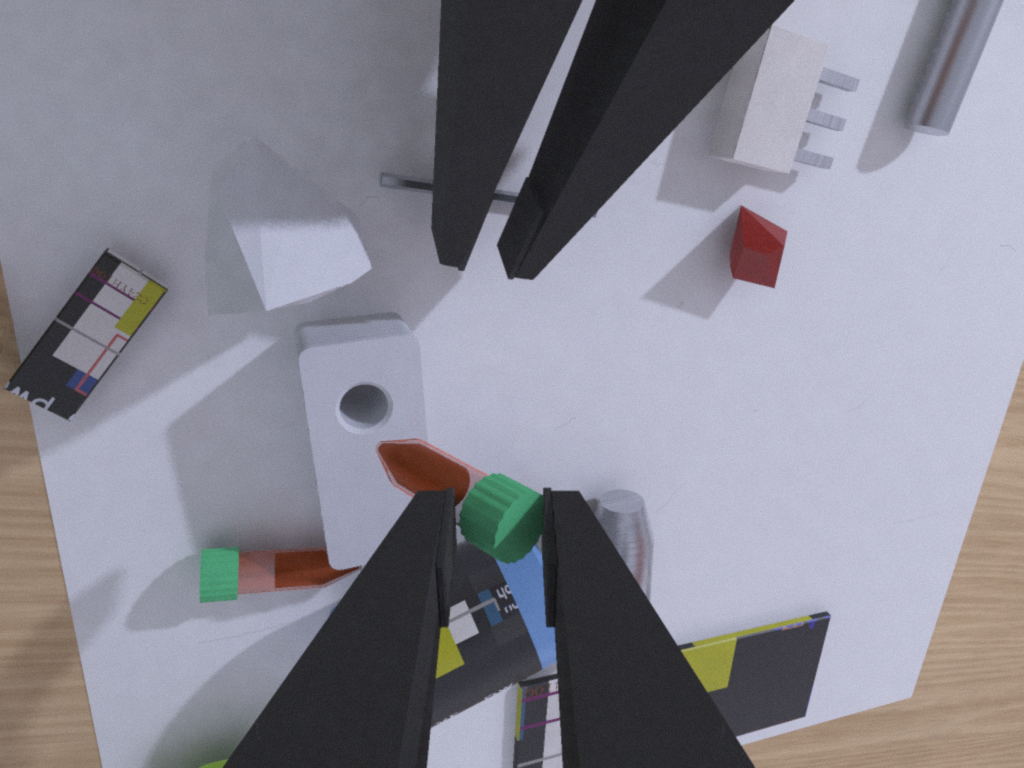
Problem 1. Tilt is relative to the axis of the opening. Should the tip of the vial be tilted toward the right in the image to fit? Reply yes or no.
yes
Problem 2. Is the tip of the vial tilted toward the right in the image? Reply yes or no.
no
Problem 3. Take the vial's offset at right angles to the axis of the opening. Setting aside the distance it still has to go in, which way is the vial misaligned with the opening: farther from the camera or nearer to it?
Farther
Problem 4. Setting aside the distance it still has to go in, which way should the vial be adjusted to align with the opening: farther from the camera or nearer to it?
Nearer
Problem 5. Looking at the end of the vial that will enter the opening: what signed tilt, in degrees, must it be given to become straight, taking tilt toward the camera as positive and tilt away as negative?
-9.0°
